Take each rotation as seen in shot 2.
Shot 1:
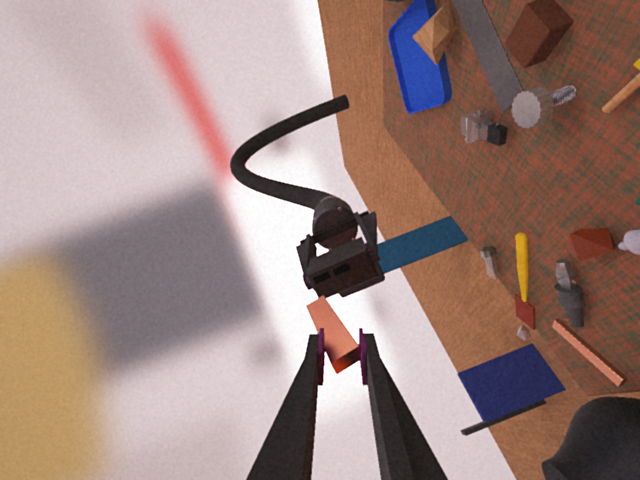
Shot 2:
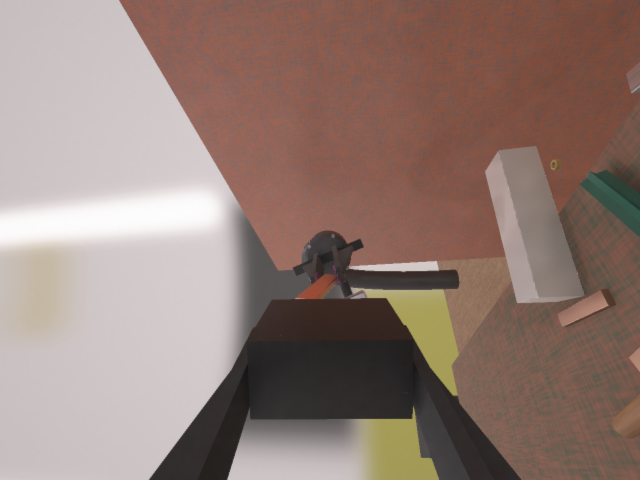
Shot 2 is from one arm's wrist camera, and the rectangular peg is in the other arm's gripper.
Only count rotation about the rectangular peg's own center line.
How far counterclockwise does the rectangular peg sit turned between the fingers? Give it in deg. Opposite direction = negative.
-25
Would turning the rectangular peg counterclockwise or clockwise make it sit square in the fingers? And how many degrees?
counterclockwise, 25°
